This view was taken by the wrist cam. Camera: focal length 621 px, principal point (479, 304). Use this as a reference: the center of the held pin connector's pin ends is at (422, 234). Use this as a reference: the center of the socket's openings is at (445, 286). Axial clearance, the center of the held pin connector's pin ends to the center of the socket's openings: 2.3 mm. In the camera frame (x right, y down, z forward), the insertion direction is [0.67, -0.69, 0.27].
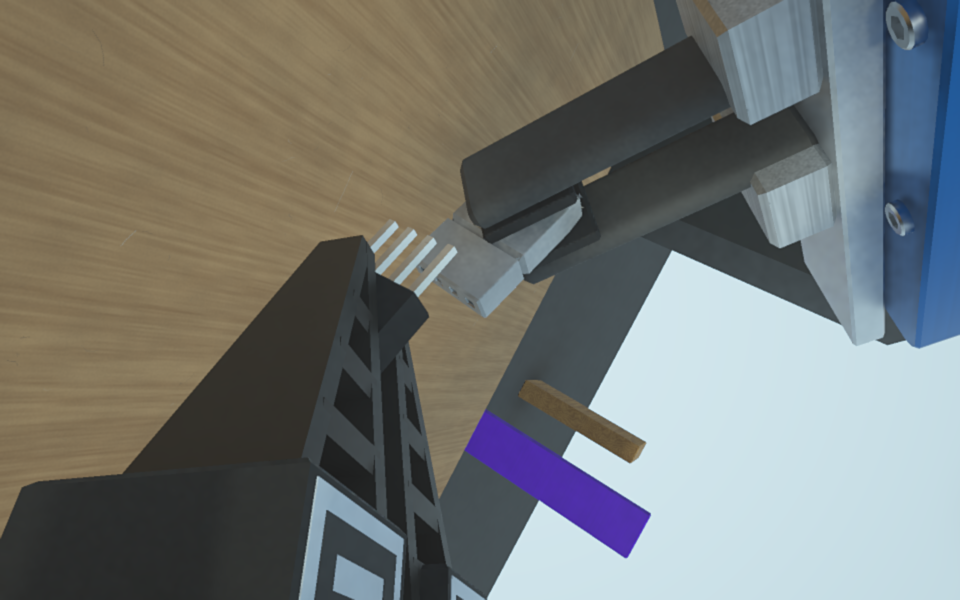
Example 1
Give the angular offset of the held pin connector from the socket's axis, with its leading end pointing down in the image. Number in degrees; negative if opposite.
-4.2
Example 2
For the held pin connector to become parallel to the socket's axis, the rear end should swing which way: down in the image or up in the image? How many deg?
up, 4.2°
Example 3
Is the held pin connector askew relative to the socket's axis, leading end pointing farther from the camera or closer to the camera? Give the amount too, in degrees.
farther, 3.0°
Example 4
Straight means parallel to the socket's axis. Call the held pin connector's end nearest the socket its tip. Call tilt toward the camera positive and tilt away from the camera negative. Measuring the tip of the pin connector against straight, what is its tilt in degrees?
-3.0°
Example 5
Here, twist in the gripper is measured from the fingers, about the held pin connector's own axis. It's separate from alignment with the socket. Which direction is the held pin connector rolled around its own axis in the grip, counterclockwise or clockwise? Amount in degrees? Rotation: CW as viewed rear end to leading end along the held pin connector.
counterclockwise, 6.7°
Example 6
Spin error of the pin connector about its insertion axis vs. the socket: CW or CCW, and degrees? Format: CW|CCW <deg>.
CCW 6.7
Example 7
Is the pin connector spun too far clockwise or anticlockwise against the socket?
anticlockwise
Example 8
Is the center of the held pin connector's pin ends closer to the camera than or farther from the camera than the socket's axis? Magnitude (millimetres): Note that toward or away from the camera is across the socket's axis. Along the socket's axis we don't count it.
closer, 17.9 mm
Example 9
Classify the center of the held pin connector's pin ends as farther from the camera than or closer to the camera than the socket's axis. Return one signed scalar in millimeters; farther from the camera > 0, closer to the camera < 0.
-17.9
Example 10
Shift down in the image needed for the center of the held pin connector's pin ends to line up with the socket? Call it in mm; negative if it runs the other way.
7.1
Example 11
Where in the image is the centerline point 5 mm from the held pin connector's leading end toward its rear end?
(395, 264)
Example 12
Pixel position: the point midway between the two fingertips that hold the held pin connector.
(362, 271)
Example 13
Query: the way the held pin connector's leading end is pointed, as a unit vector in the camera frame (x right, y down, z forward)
[0.61, -0.73, 0.31]
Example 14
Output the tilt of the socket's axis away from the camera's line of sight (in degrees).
75.4°
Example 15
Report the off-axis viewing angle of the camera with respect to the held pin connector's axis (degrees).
70.5°
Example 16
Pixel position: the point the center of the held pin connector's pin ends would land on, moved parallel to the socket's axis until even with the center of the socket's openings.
(435, 222)
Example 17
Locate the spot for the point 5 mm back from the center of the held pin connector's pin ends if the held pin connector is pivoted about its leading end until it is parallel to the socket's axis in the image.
(392, 262)
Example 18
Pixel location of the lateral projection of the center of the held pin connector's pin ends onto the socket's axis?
(435, 296)
